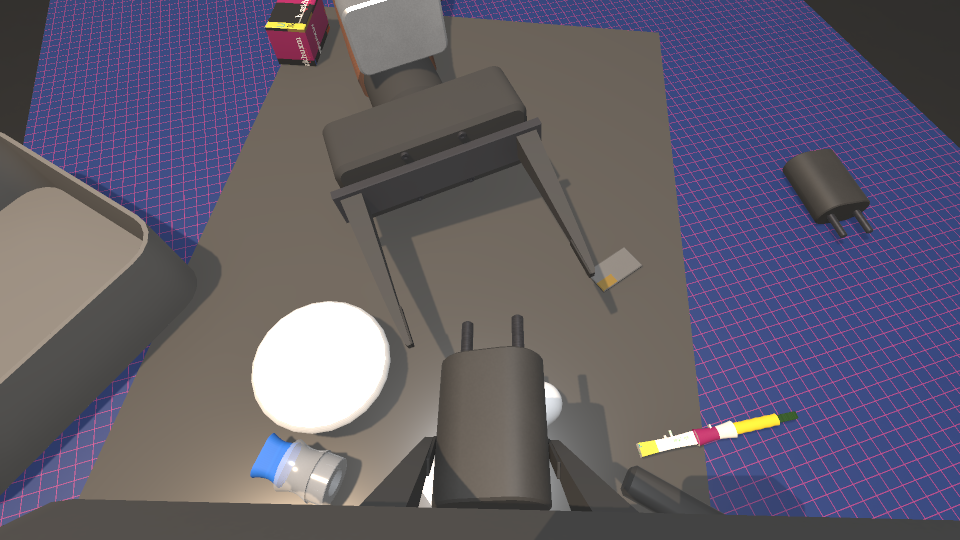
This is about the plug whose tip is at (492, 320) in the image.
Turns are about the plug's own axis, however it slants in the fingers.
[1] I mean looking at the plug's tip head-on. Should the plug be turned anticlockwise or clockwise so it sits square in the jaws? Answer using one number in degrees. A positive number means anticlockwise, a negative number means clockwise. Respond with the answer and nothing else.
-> 16.6
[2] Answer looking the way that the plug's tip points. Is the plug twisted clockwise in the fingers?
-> No
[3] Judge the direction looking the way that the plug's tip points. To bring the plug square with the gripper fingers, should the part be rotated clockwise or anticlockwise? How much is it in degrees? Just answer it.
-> 16.6° clockwise
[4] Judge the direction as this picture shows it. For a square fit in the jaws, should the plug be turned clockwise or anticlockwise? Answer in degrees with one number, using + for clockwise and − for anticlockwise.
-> 16.6
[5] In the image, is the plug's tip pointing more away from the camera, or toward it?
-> Away
